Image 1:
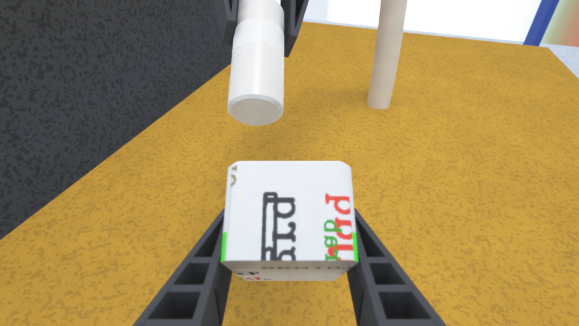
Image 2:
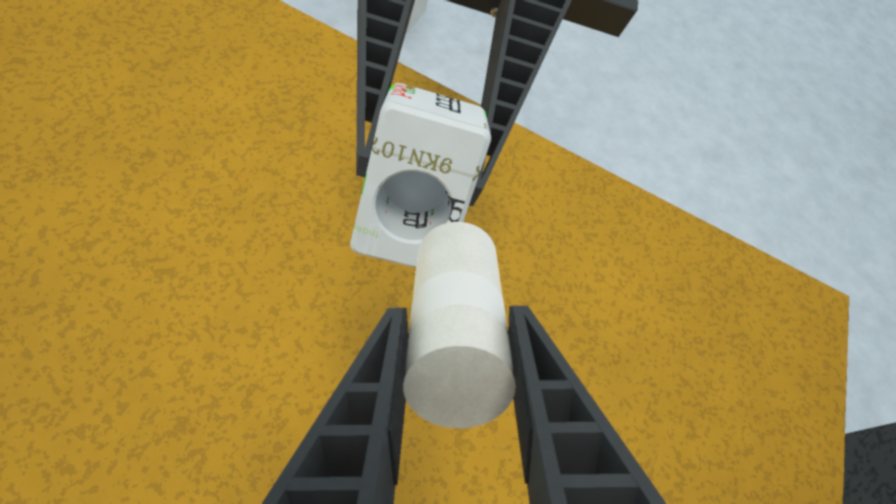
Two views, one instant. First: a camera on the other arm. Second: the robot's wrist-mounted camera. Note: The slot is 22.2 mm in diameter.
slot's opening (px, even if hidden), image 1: (289, 194)
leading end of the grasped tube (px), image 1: (255, 112)
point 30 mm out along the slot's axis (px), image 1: (289, 114)
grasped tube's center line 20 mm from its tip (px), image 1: (257, 66)
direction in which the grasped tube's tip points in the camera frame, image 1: [0.00, 0.91, -0.41]
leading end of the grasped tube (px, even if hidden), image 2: (456, 255)
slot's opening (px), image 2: (413, 208)
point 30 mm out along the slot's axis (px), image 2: (406, 259)
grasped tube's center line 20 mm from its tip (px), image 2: (457, 302)
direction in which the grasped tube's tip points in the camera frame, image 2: [0.01, -0.50, 0.87]
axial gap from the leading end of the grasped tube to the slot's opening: 28.3 mm
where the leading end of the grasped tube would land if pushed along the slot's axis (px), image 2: (455, 206)
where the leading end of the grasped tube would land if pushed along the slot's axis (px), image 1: (251, 191)

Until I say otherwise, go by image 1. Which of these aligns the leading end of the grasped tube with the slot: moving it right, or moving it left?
right

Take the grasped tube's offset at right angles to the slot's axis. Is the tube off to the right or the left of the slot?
It's off to the left.

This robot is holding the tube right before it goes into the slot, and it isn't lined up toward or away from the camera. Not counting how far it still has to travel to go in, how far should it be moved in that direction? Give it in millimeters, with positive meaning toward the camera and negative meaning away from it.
-3.1 mm

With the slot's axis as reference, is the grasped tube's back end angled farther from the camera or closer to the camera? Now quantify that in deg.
1° farther

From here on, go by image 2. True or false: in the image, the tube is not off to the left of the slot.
True

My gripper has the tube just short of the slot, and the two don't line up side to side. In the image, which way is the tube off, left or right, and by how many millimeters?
Right, 12.3 mm

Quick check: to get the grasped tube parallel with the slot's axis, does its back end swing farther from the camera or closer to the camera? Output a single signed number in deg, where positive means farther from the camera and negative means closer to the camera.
-1
